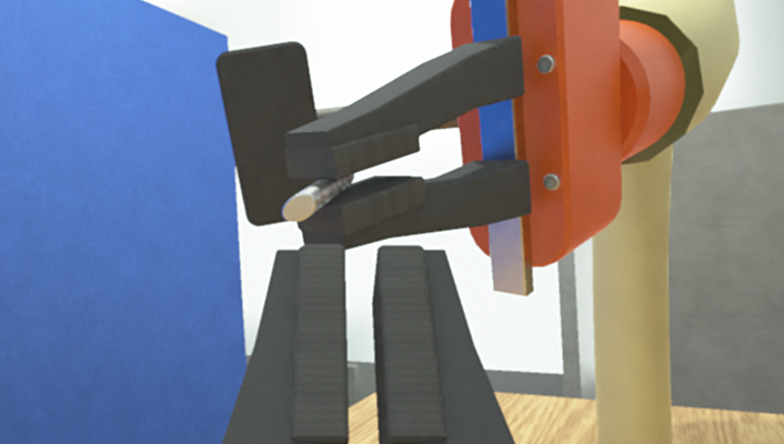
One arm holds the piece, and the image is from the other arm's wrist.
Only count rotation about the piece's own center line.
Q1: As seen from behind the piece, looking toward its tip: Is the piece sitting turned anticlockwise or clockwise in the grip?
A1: clockwise

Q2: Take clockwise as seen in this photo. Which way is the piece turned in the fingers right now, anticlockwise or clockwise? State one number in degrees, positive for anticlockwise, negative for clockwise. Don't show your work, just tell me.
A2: 23.6
